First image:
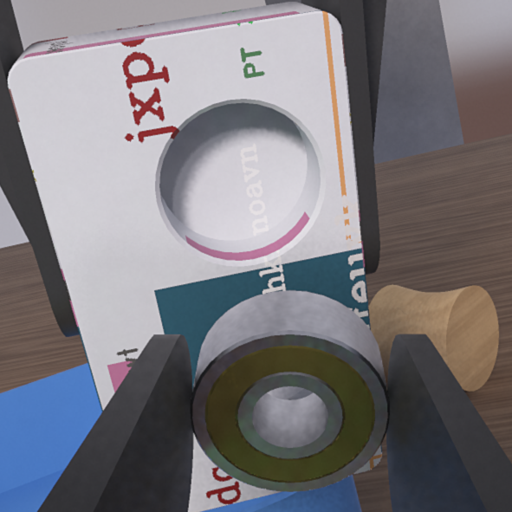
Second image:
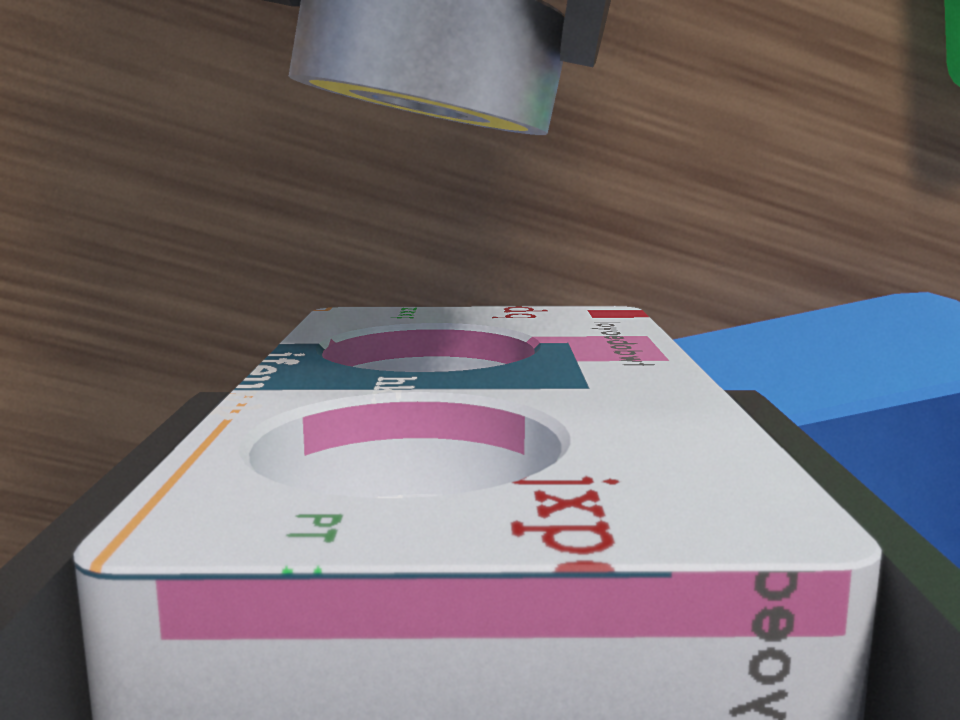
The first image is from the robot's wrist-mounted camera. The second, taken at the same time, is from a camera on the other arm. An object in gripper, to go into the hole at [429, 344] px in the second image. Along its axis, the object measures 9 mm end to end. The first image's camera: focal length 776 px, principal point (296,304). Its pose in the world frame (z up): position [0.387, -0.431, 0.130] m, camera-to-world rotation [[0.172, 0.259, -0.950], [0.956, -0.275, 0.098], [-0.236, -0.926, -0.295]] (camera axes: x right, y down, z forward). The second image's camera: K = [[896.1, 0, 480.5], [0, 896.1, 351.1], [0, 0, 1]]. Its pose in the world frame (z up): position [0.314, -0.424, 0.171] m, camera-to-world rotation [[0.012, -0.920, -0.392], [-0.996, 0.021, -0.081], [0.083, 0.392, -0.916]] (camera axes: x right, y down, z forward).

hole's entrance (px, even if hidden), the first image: (273,374)
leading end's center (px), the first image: (290,371)
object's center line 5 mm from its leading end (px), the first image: (290,397)
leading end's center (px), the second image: (420,106)
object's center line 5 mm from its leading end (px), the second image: (432,43)
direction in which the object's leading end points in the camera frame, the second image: [-0.21, 0.96, 0.18]
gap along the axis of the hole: 22.9 mm
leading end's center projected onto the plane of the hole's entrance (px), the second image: (424,379)
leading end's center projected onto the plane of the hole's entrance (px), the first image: (257,291)

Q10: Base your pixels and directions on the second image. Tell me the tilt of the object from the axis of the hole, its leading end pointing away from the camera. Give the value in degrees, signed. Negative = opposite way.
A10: -1.4

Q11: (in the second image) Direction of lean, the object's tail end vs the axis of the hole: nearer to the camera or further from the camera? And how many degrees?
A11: further, 1.4 degrees

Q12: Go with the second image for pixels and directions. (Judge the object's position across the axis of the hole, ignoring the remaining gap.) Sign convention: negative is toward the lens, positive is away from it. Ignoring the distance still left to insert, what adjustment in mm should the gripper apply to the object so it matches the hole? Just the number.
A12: 14.0

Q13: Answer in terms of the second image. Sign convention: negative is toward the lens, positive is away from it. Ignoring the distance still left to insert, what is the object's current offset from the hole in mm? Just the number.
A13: -14.0
